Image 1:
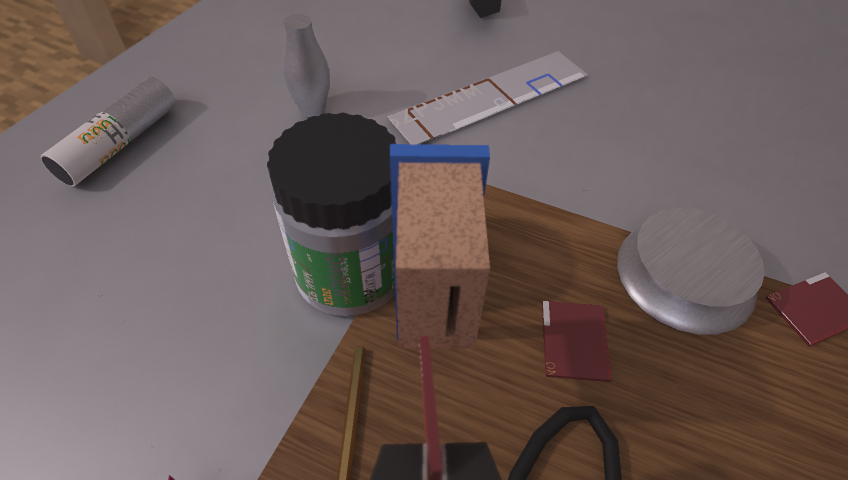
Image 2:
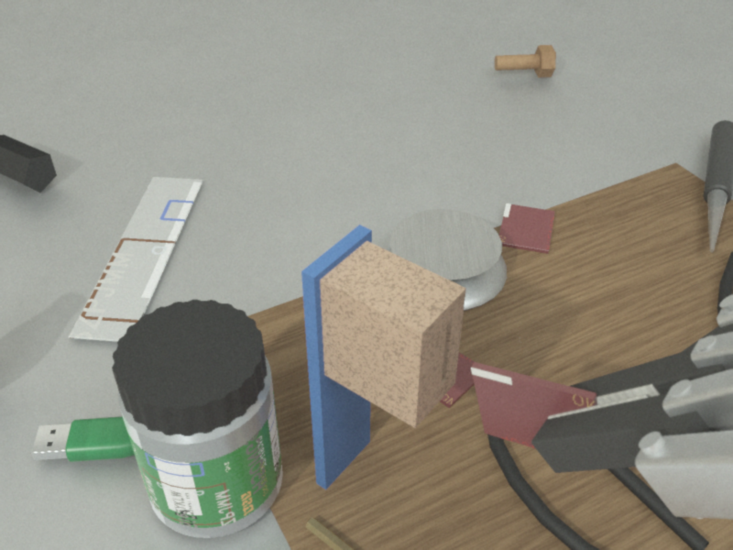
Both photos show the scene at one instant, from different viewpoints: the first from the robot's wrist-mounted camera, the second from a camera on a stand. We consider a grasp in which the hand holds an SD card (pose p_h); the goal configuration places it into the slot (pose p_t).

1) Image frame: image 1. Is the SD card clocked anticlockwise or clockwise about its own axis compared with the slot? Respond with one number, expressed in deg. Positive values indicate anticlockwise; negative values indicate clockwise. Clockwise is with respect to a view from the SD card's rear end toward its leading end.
2
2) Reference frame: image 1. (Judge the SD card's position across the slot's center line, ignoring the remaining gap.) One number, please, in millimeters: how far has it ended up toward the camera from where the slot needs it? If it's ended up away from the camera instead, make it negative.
-1 mm
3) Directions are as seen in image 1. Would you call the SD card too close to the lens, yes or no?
No
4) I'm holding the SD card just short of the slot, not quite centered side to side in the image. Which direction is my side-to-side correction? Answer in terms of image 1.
Rightward.
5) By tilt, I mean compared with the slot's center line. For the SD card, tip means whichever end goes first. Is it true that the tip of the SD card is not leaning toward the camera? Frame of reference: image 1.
Yes
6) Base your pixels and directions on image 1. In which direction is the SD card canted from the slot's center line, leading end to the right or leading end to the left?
Left
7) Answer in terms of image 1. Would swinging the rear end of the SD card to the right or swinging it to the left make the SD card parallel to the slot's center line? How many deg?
4° left
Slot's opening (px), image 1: (452, 313)
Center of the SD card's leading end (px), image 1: (425, 371)
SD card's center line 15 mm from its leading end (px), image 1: (430, 427)
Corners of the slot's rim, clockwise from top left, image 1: (450, 285), (460, 285), (454, 336), (445, 336)
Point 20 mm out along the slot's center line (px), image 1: (455, 390)
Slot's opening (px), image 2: (446, 353)
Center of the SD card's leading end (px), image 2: (479, 398)
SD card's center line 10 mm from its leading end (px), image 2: (514, 408)
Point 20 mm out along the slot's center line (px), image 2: (510, 388)
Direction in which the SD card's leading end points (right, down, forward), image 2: [-0.81, -0.16, 0.56]
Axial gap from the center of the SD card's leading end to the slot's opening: 15 mm
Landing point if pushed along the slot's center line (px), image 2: (432, 372)
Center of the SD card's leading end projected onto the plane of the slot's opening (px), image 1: (425, 316)
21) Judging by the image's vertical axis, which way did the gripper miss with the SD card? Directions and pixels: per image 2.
Down
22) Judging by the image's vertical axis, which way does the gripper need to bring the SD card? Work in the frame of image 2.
Up
